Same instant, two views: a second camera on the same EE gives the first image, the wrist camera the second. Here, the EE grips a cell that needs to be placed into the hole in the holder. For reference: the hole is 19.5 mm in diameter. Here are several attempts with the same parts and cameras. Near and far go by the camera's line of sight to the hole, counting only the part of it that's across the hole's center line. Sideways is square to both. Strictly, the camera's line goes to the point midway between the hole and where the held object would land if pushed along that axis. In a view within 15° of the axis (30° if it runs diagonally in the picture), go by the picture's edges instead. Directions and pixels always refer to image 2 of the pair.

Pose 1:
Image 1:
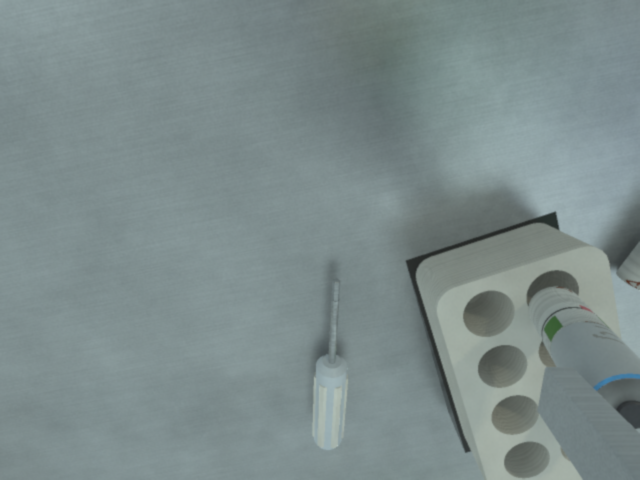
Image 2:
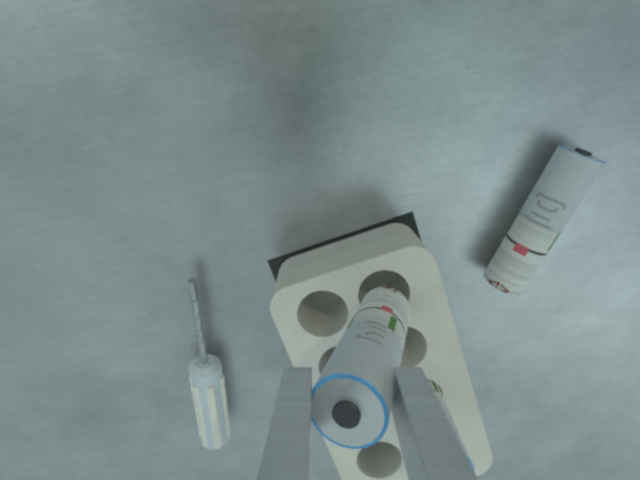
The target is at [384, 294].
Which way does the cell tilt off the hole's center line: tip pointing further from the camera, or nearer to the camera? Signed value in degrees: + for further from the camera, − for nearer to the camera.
11

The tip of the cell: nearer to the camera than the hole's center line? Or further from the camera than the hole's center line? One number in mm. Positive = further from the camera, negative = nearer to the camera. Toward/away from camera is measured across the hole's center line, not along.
4.9
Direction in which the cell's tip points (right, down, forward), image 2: [0.28, -0.19, 0.94]

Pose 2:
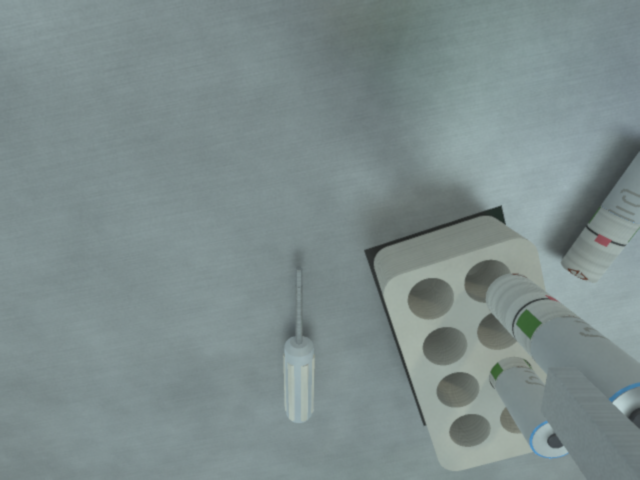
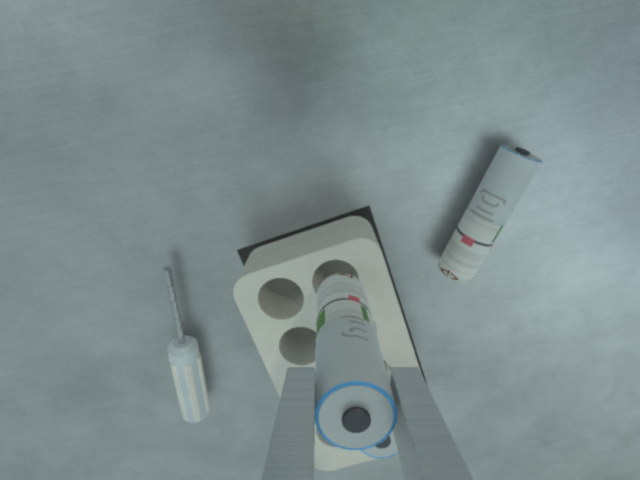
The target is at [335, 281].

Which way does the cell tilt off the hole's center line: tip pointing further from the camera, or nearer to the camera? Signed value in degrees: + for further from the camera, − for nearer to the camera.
2

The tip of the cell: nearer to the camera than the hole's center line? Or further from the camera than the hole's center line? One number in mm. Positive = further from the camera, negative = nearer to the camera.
-1.6
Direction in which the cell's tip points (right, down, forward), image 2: [0.00, -0.28, 0.96]

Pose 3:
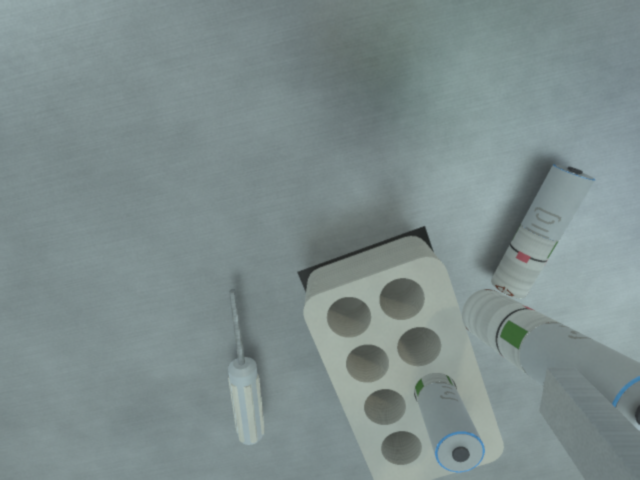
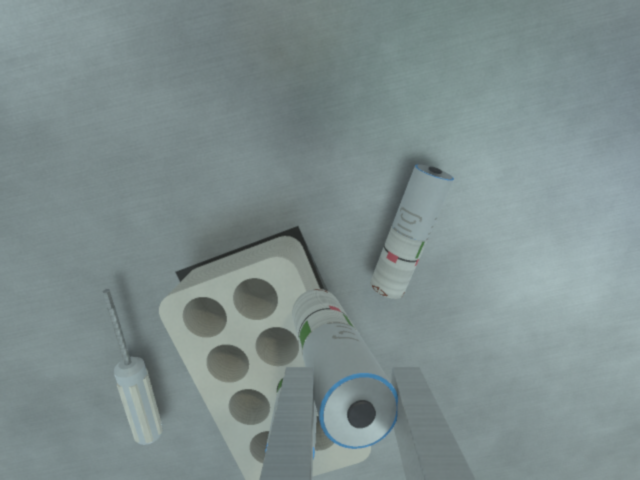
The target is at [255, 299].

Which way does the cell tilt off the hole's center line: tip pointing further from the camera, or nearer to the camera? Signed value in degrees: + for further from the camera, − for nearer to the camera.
8

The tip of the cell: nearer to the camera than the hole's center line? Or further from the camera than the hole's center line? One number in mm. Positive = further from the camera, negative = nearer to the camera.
-11.1
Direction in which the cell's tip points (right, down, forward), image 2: [-0.16, -0.17, 0.97]

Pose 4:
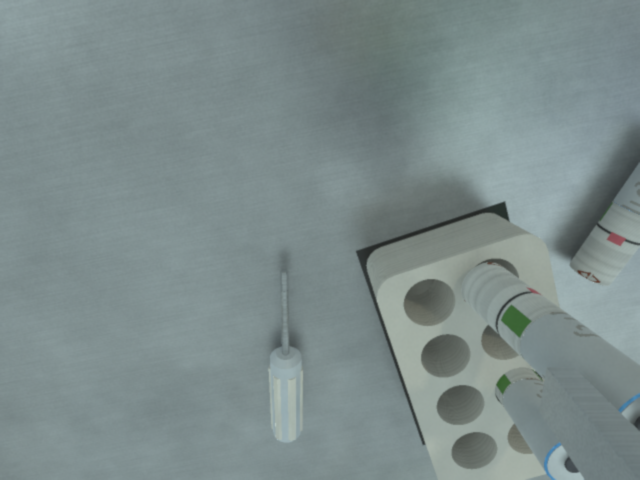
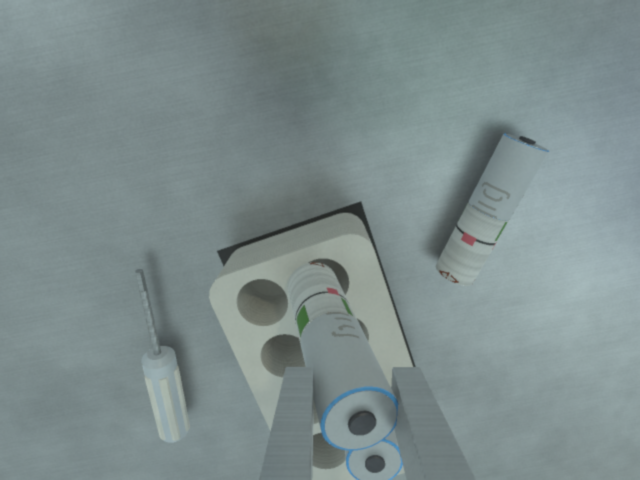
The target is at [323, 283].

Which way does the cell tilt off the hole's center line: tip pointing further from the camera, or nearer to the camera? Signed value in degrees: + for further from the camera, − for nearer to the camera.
-5

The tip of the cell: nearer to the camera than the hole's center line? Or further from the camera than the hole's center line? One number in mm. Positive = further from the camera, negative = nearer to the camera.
-0.1
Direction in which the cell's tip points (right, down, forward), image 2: [-0.19, -0.36, 0.91]

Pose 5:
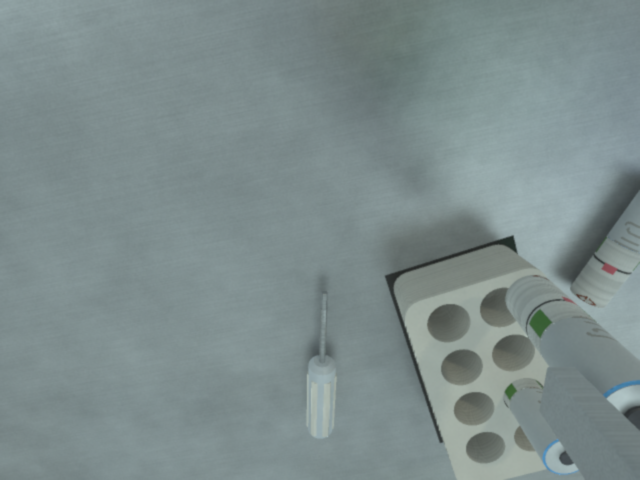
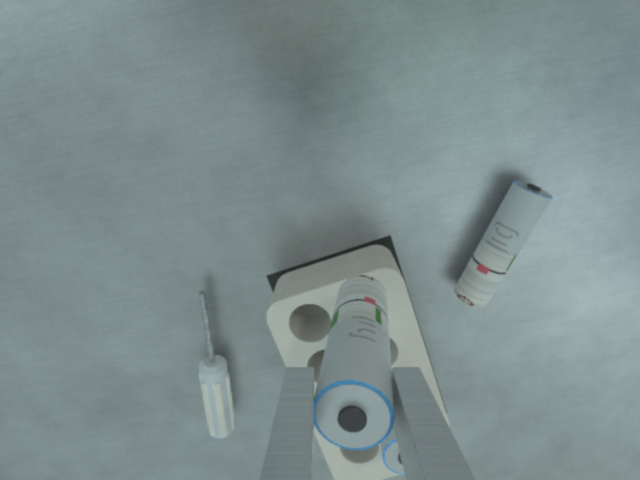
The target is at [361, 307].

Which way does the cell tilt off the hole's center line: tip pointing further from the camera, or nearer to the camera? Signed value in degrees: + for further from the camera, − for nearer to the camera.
2

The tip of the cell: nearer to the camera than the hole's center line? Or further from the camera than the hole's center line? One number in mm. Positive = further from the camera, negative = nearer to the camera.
-17.1
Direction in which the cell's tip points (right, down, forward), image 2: [0.13, -0.27, 0.95]
